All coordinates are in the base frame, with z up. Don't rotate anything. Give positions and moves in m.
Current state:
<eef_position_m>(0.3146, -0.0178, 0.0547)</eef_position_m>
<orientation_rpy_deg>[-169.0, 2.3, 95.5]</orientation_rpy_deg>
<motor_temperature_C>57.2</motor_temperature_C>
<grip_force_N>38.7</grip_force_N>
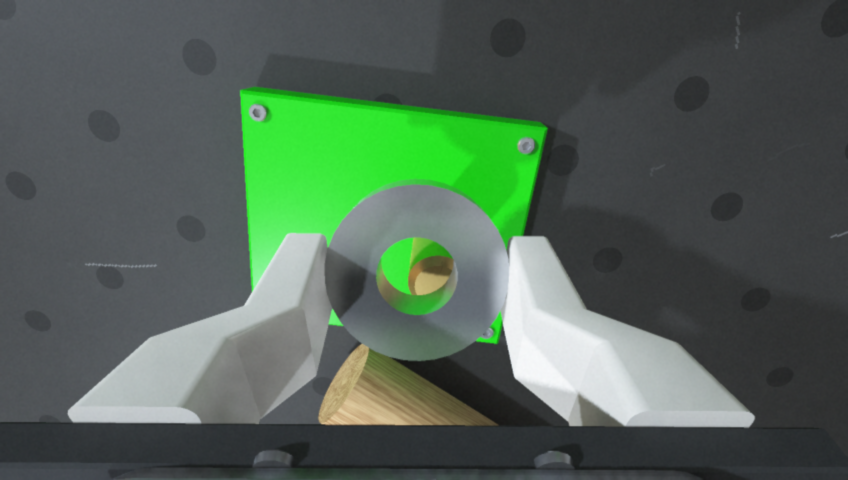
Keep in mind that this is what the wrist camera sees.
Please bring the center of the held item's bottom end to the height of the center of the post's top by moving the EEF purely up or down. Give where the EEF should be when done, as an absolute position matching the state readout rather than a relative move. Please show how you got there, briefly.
Now at (0.3146, -0.0178, 0.0547)
Move by (0.0000, 0.0000, -0.0088)
x: 0.3146 + 0.0000 = 0.3146
y: -0.0178 + 0.0000 = -0.0178
z: 0.0547 - 0.0088 = 0.0459
Final answer: (0.3146, -0.0178, 0.0459)
